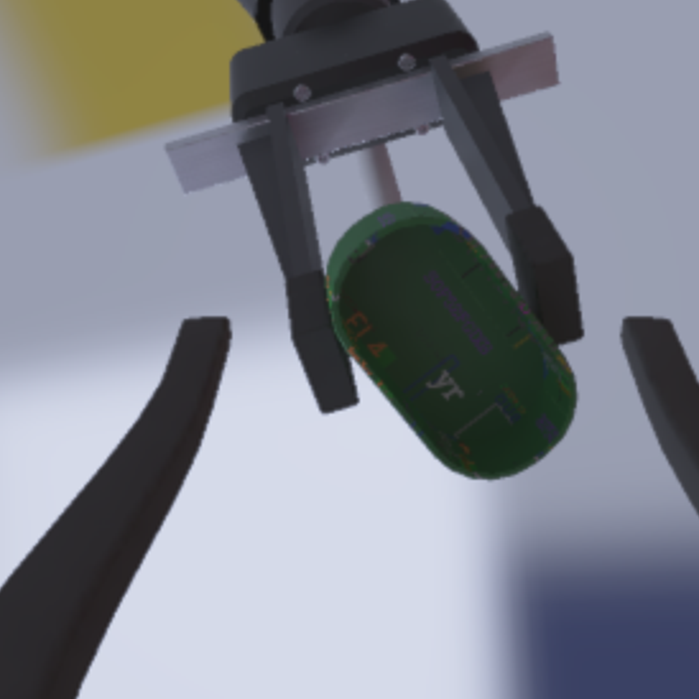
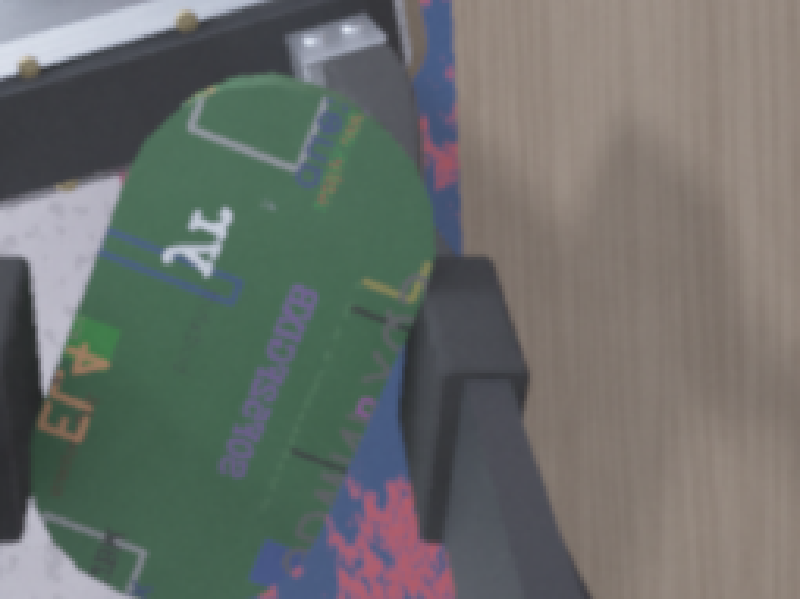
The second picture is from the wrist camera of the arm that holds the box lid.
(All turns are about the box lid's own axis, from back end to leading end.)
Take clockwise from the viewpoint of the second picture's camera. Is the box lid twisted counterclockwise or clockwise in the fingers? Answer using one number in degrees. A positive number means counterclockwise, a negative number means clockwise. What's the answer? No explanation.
-21
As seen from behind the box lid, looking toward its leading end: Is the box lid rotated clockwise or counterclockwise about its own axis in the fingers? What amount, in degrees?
21° clockwise
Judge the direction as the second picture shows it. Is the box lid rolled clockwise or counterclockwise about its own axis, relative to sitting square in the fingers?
Clockwise
